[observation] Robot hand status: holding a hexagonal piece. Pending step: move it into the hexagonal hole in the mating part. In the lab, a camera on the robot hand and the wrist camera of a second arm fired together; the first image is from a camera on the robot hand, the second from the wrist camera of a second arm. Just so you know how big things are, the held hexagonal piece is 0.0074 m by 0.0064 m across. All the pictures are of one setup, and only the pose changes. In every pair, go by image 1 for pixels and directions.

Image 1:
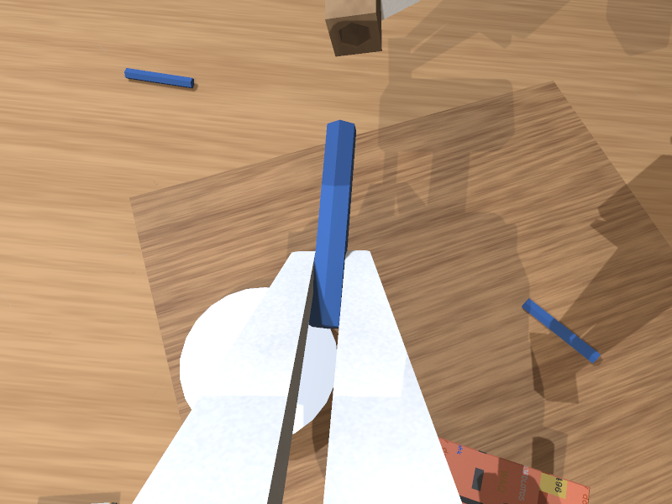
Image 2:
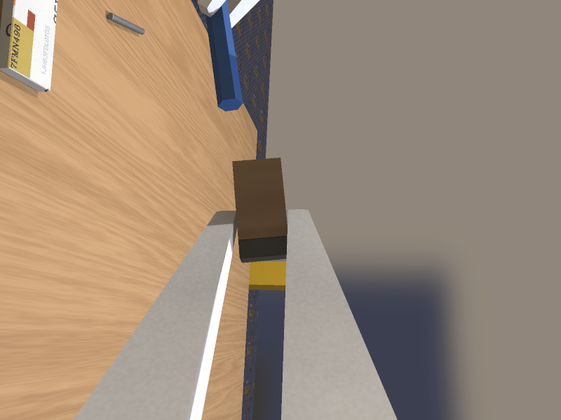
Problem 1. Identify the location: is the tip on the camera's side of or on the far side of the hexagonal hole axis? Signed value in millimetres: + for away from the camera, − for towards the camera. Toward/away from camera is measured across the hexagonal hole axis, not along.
7

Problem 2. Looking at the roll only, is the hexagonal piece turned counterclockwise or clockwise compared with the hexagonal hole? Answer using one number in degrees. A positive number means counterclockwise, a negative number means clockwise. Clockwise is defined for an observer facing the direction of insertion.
-2

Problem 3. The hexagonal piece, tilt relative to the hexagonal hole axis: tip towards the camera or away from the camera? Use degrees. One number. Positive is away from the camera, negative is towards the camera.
-4
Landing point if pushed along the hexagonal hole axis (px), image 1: (342, 54)
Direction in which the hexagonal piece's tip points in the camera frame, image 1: [0.08, -0.97, 0.25]

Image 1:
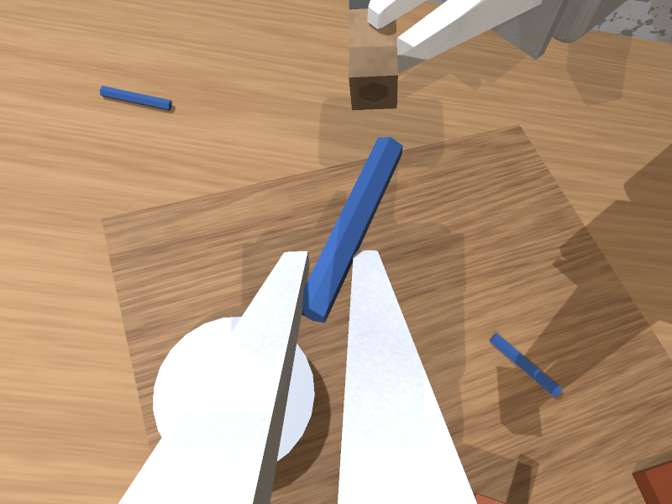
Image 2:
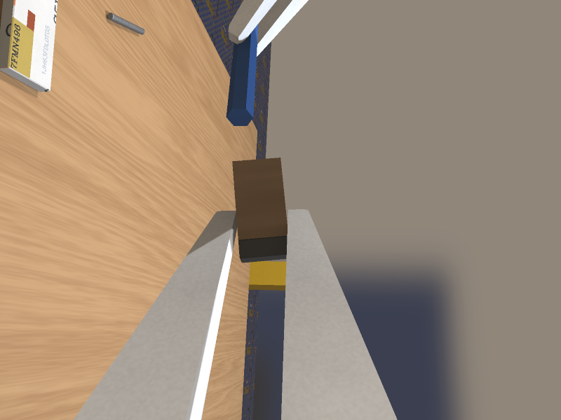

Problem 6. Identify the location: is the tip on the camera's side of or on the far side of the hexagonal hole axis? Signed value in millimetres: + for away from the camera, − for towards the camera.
4

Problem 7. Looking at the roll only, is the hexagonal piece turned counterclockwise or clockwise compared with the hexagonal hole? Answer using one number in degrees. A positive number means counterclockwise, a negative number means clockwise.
-1

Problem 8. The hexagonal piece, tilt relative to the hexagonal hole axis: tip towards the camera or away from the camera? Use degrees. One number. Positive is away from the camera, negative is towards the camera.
7
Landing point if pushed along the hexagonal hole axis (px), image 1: (388, 101)
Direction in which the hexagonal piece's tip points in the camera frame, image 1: [0.40, -0.83, 0.40]

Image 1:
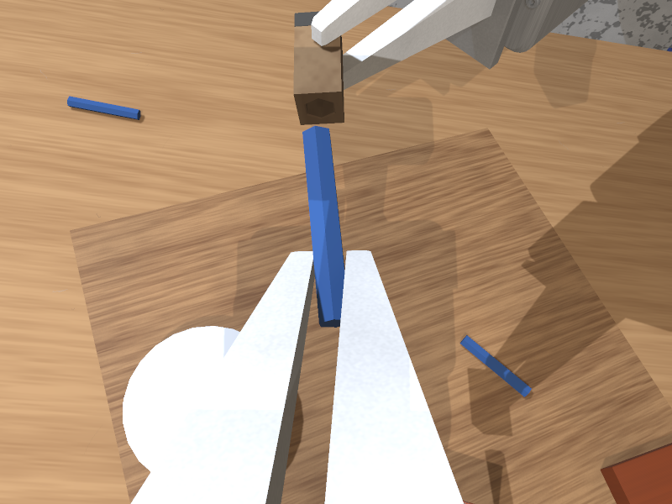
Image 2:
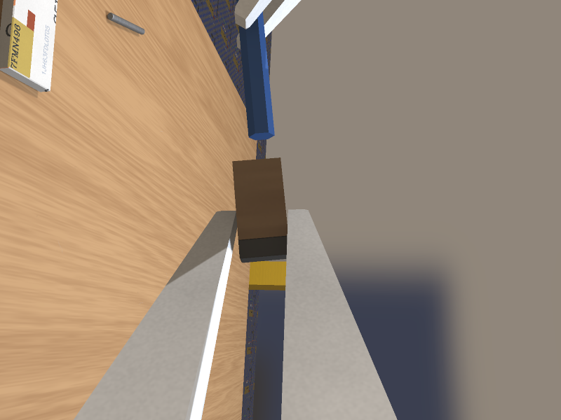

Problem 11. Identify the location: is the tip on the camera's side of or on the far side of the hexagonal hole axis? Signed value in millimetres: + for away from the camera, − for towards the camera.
-2

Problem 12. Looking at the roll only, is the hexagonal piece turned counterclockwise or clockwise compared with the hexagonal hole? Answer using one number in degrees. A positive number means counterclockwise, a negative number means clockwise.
0

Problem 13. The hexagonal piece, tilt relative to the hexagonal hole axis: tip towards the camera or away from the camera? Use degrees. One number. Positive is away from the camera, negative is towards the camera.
0
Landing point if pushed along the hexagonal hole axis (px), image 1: (316, 103)
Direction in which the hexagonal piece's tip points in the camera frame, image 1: [-0.10, -0.93, 0.36]
